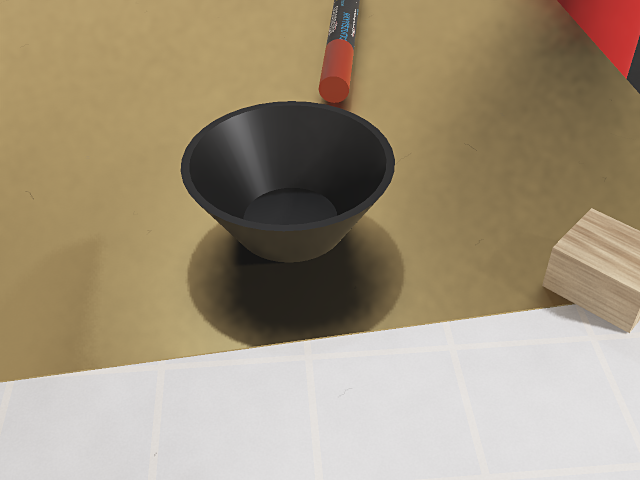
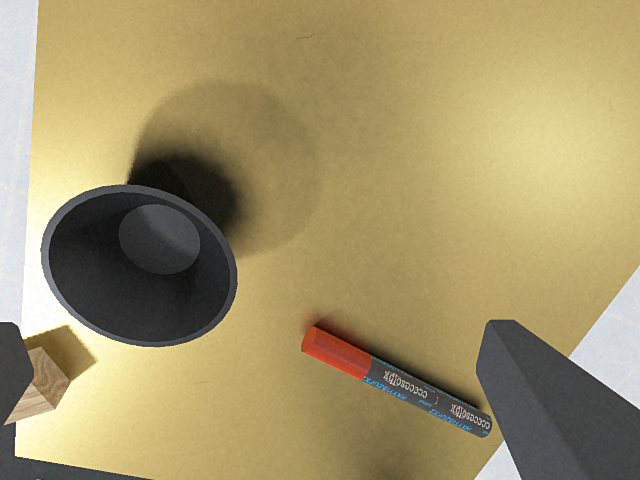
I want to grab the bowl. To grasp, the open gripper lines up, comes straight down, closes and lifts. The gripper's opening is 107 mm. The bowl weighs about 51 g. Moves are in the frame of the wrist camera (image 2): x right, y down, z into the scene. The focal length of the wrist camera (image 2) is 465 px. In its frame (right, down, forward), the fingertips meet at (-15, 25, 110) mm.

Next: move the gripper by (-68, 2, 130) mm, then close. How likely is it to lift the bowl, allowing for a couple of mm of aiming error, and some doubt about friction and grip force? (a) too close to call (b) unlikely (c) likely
c
